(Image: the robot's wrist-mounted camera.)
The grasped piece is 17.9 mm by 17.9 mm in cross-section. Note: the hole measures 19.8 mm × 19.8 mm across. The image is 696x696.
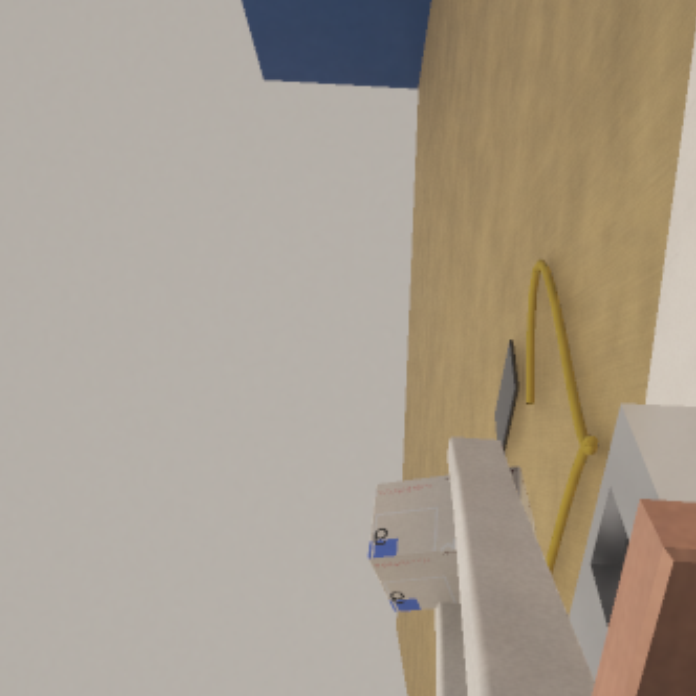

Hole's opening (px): [610, 559]
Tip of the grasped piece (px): [529, 532]
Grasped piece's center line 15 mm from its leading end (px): [450, 541]
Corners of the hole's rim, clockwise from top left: [610, 485], [633, 554], [609, 635], [590, 564]
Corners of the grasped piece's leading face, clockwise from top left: [520, 465], [535, 524], [537, 599], [521, 542]
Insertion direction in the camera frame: [1.00, 0.04, 0.04]
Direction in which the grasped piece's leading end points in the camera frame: [0.96, -0.12, -0.25]
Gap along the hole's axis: 15.0 mm
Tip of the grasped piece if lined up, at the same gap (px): [530, 556]
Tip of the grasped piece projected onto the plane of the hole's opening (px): [608, 535]
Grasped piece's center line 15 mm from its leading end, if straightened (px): [449, 529]

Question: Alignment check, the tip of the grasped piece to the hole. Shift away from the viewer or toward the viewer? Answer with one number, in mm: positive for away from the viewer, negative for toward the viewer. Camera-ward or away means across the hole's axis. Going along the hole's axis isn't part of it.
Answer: -1.7

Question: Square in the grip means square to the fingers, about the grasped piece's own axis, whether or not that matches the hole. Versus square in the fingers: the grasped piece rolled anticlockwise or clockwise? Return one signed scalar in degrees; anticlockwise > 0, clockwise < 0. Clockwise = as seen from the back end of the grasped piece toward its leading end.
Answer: -22

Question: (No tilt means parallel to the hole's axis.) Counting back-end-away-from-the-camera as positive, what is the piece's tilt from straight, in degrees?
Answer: 17 degrees

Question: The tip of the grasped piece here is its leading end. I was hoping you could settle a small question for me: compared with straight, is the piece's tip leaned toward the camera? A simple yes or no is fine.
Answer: Yes

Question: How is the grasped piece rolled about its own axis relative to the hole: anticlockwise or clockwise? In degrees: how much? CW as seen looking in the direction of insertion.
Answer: 12 degrees clockwise

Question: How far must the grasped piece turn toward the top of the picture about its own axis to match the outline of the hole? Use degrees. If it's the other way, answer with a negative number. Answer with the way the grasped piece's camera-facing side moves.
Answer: 12

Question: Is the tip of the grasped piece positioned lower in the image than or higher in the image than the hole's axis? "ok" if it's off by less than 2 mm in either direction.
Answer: Higher

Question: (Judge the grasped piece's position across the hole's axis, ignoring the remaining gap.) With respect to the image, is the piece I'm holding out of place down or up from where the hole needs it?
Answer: up

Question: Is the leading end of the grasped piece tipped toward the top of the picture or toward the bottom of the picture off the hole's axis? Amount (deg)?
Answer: 8 degrees up

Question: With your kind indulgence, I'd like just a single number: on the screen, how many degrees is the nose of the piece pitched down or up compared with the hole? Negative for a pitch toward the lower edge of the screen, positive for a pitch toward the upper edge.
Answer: +8°
